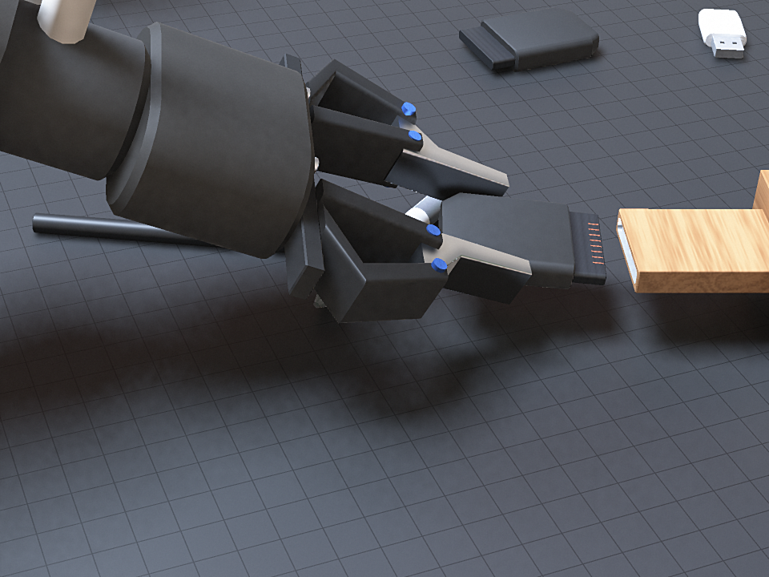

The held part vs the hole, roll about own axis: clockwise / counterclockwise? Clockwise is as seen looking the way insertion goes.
clockwise
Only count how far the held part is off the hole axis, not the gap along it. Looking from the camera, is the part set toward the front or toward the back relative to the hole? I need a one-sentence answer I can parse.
It is set toward the back.
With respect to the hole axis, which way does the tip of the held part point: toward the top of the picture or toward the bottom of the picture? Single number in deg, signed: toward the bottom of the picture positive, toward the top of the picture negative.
6
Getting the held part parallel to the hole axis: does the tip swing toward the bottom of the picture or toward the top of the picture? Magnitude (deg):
up, 6°
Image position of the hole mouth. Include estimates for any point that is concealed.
(626, 249)
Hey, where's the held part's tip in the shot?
(600, 249)
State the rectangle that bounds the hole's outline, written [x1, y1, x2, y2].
[617, 218, 636, 282]
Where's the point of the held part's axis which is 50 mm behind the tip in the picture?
(448, 233)
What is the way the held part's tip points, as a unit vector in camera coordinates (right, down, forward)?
[0.99, 0.10, 0.08]
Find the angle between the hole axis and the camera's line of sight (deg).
77°
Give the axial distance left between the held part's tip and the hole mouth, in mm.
7 mm
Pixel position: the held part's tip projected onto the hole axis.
(604, 249)
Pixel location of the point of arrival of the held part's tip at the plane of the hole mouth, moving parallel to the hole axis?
(623, 249)
